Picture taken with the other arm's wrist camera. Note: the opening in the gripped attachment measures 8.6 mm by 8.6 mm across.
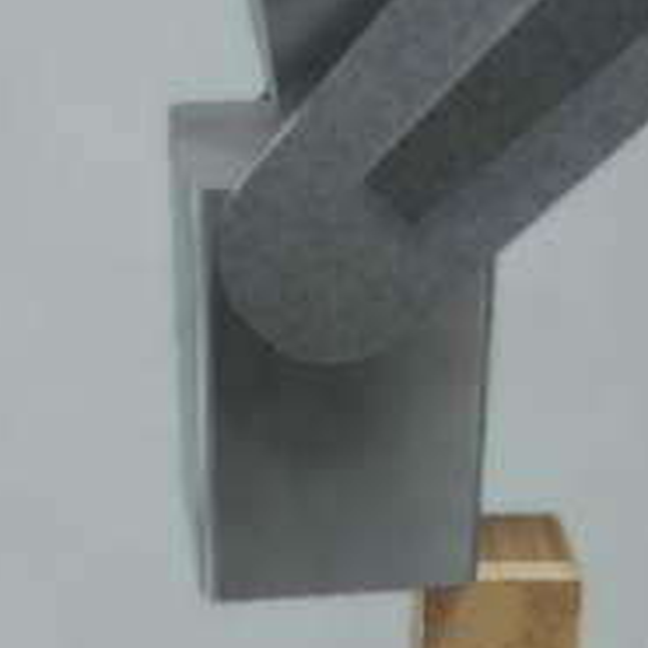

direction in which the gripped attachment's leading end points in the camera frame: [0.00, 0.85, 0.52]
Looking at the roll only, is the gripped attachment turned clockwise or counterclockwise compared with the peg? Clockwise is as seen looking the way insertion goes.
counterclockwise
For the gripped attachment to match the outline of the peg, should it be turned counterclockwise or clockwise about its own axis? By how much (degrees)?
clockwise, 7.2°
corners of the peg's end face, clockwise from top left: (428, 512), (550, 512), (568, 562), (438, 562)
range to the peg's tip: 9.7 cm
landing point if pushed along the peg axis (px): (322, 546)
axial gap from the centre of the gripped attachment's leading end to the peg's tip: 0.09 cm
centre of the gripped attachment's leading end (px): (322, 531)
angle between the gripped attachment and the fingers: 44.7°
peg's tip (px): (496, 536)
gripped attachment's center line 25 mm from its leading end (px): (326, 55)
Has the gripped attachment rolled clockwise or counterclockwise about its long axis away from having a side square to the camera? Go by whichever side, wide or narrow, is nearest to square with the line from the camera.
counterclockwise
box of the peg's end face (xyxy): [428, 512, 568, 562]
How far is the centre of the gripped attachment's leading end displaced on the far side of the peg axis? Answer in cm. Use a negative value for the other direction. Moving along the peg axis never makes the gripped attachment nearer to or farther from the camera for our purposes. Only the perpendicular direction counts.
-0.22
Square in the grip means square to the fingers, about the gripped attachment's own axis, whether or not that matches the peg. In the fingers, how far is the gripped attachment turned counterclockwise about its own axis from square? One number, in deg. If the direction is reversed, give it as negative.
7.1
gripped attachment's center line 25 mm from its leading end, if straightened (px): (327, 45)
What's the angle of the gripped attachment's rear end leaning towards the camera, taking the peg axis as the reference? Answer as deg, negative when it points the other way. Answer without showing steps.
5.5
